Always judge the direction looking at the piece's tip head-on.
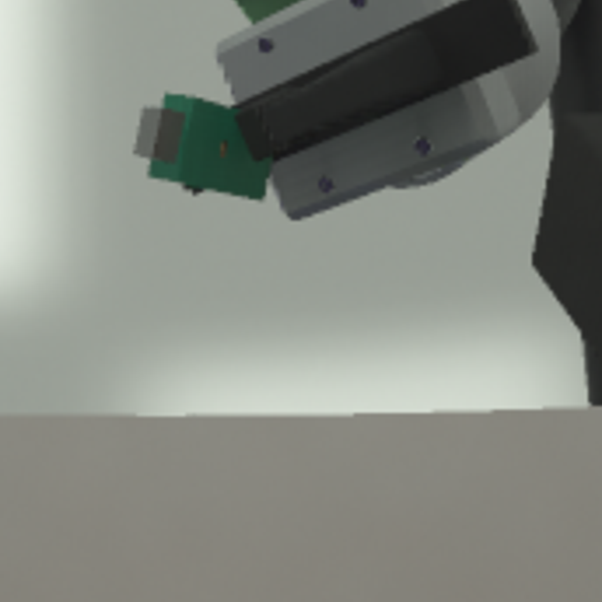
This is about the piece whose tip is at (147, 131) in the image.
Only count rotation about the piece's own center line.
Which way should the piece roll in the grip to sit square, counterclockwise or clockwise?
counterclockwise
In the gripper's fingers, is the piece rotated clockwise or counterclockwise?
clockwise
